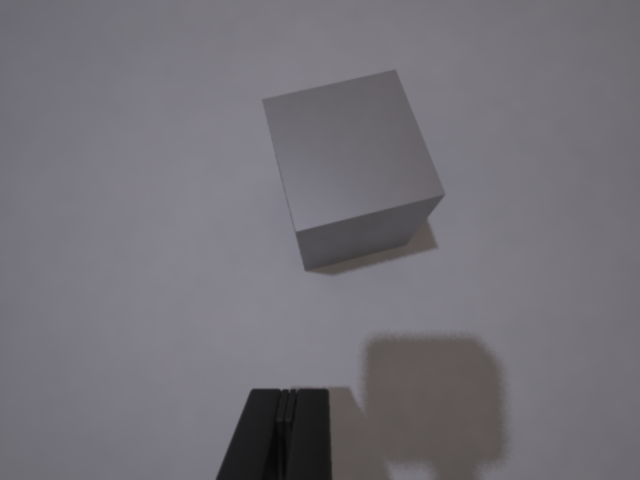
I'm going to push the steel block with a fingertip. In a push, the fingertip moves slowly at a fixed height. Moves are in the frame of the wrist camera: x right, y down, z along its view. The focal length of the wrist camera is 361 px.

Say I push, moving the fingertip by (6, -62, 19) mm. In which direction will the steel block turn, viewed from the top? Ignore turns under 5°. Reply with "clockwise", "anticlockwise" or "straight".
clockwise
